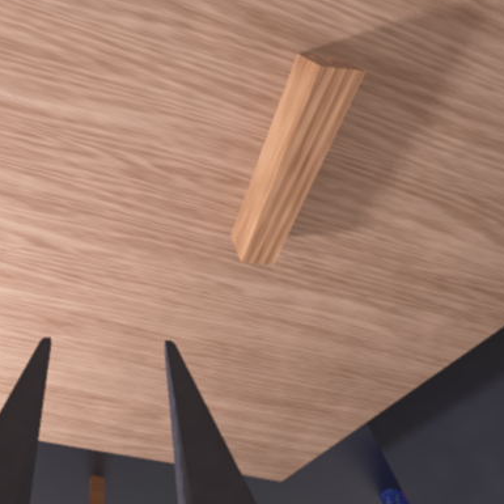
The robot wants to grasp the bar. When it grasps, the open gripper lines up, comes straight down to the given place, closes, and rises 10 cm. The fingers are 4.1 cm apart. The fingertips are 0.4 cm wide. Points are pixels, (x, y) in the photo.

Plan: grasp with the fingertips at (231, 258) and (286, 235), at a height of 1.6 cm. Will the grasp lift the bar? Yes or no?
No
